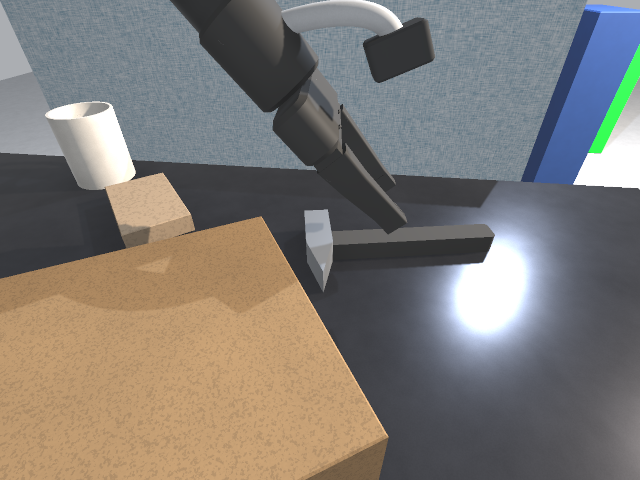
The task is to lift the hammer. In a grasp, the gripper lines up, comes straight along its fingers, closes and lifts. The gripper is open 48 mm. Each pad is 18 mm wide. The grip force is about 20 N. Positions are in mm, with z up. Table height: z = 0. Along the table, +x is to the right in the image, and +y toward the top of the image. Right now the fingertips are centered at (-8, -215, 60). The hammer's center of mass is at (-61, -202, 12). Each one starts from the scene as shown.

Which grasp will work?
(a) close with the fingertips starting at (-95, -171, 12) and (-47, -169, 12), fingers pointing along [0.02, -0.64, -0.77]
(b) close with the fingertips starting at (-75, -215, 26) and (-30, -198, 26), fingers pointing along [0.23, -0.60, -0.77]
(a)

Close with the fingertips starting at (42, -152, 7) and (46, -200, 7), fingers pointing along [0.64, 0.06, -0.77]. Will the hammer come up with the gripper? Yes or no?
No

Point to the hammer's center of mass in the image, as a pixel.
(327, 241)

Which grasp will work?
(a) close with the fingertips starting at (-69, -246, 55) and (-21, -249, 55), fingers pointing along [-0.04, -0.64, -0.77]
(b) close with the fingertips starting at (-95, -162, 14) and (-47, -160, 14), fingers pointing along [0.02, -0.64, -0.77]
(b)

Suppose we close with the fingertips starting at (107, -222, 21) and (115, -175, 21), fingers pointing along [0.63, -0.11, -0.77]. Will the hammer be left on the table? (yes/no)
yes

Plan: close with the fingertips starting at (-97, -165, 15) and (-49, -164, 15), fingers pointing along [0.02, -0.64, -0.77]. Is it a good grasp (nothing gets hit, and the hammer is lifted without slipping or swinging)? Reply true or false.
true
